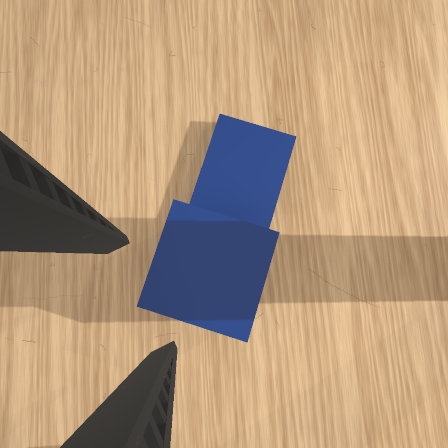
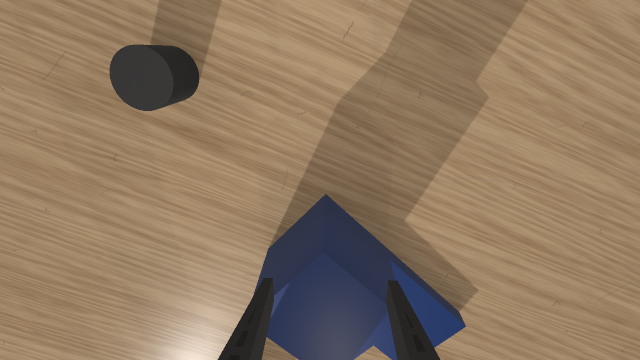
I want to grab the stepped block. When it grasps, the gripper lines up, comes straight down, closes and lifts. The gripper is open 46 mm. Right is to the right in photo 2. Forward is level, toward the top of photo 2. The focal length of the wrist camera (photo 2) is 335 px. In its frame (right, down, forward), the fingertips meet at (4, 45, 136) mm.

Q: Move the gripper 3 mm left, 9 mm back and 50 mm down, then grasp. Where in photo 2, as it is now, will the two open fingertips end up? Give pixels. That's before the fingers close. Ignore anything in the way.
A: (283, 242) and (366, 243)

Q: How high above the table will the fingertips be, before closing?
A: 30 mm

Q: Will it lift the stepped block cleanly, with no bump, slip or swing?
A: No.

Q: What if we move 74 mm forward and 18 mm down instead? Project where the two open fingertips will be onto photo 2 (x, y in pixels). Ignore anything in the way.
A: (270, 99) and (392, 99)

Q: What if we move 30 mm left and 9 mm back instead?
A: (204, 305) and (313, 307)
